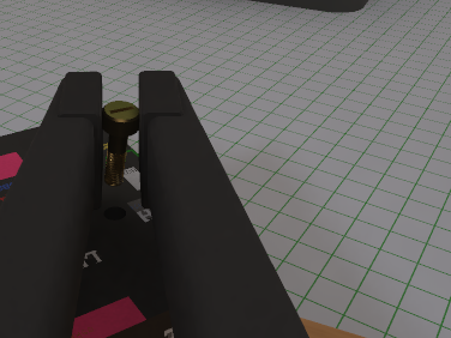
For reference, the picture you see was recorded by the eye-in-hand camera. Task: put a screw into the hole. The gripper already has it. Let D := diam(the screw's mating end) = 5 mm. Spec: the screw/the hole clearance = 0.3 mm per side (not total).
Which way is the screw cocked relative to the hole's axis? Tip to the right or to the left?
left

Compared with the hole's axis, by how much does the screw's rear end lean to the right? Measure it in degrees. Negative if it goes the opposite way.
6

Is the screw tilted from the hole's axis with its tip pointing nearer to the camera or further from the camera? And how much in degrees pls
6° further

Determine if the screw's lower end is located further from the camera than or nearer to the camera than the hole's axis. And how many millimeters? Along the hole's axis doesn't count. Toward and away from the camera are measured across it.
8.7 mm further

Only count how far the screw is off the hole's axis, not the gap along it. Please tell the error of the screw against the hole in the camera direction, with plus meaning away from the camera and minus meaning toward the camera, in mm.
+8.7 mm
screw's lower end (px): [113, 180]
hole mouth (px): [114, 213]
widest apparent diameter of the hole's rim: 23 px
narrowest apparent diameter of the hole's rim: 13 px
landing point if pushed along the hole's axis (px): [113, 193]
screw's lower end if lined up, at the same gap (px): [114, 200]
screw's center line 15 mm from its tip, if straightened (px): [112, 128]
